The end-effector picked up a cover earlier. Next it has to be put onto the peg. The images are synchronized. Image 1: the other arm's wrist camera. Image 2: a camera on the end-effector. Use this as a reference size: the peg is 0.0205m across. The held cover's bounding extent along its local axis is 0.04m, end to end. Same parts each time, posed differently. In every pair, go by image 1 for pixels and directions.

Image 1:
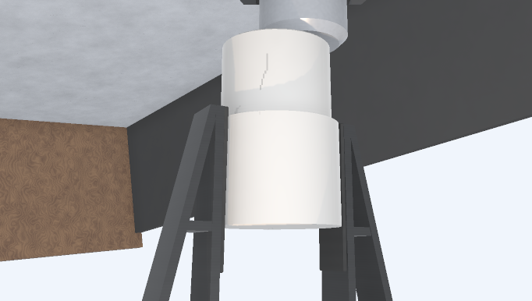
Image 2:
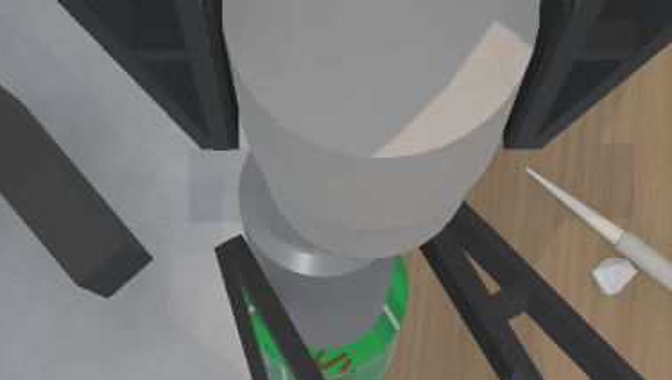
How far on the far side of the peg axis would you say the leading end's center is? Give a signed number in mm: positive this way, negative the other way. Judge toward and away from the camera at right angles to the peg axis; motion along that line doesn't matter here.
0.2
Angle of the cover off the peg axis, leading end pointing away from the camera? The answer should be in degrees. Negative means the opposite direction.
0

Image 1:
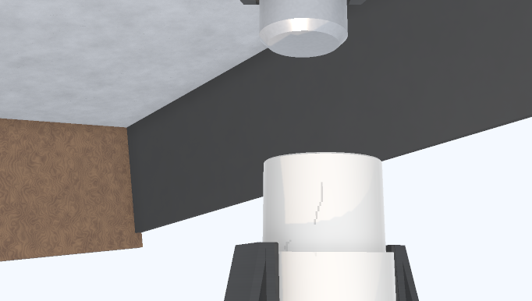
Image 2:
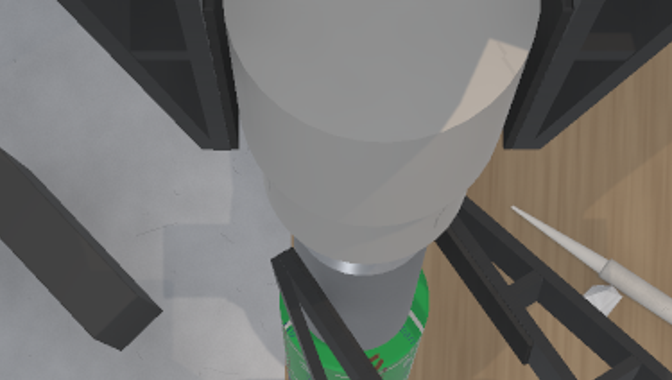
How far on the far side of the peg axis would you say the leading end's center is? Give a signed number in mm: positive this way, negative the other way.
-4.1
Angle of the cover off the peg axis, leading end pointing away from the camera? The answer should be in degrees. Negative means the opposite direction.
0

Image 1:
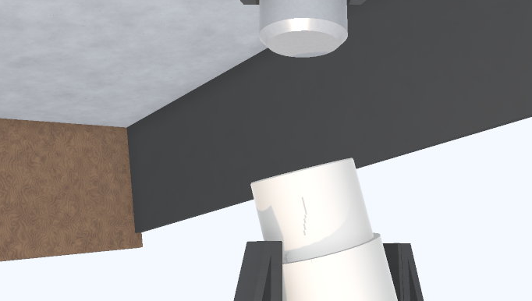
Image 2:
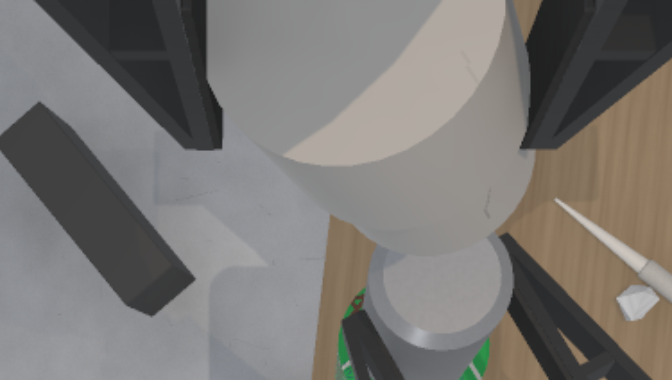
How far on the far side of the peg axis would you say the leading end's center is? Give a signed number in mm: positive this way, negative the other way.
8.7
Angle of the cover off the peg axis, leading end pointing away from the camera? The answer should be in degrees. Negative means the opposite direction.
-7

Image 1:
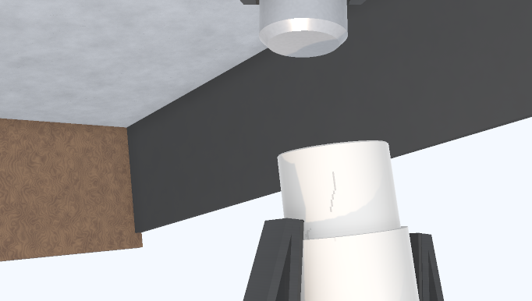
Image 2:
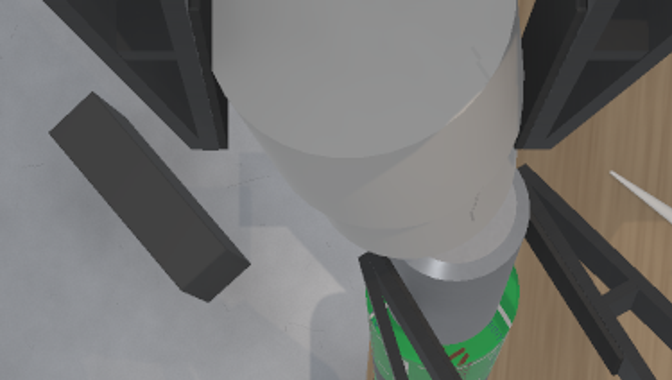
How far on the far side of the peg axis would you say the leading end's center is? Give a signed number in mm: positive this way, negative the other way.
2.1
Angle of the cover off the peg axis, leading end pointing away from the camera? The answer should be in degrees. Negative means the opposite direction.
-4

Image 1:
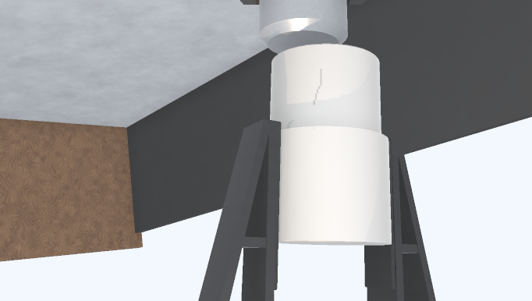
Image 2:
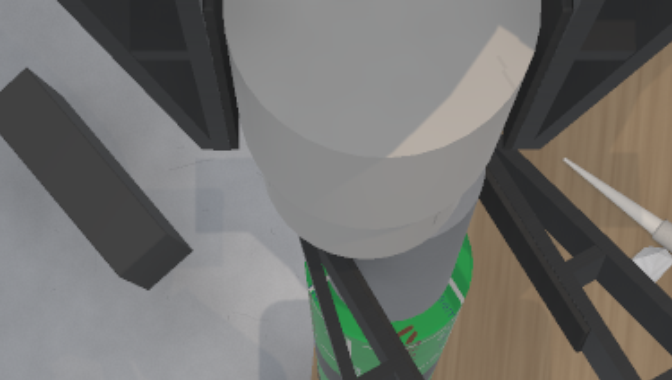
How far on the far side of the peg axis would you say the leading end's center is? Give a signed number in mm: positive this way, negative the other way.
1.2
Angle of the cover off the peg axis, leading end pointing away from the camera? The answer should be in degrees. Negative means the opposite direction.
1

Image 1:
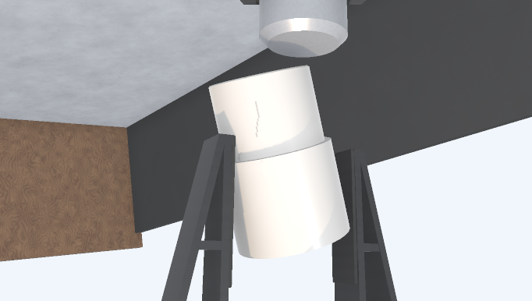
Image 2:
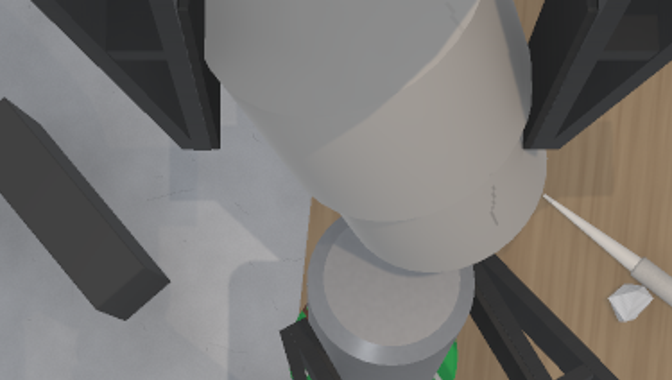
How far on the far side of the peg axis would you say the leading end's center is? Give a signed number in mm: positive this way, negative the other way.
6.9
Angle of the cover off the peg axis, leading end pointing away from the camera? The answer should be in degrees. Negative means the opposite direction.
-17
